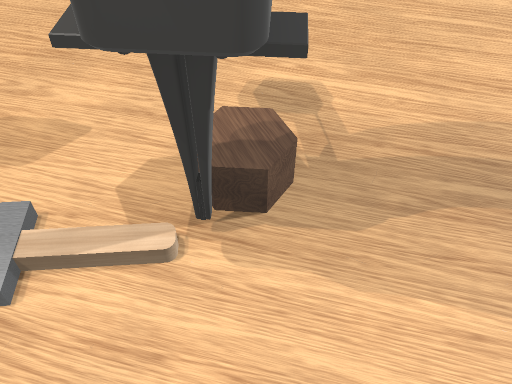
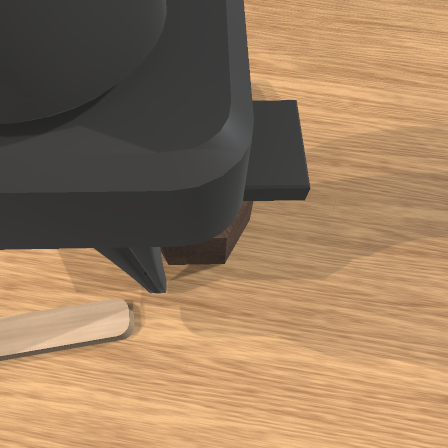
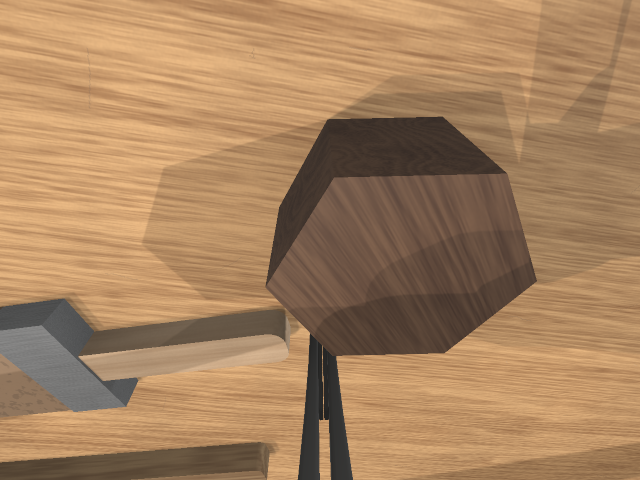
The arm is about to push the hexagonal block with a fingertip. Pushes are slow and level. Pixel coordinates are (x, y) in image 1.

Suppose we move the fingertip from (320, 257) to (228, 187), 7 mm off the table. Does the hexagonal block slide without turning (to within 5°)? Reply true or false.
false
